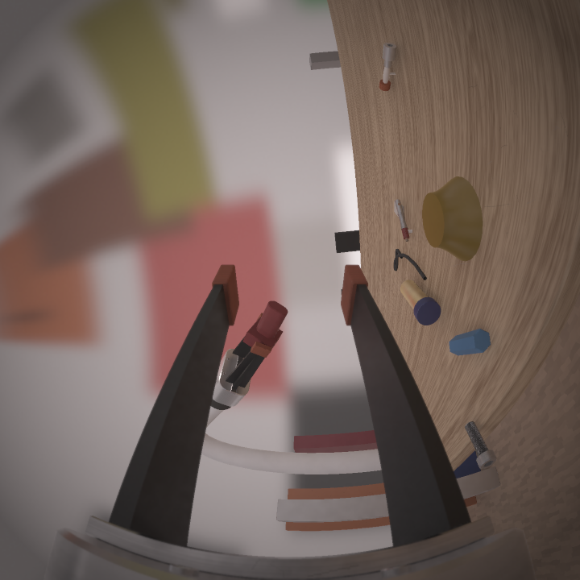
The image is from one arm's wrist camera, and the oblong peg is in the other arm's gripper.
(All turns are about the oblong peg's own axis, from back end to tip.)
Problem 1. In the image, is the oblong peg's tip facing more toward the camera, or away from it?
toward
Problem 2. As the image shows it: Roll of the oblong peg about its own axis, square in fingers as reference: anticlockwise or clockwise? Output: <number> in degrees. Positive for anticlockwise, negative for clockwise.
-21
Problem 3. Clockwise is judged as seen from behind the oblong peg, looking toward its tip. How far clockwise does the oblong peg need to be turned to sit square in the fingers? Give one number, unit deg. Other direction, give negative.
21
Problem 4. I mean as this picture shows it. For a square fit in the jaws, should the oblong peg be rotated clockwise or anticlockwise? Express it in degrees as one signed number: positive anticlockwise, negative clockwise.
21
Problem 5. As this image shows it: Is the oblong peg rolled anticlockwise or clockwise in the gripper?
clockwise
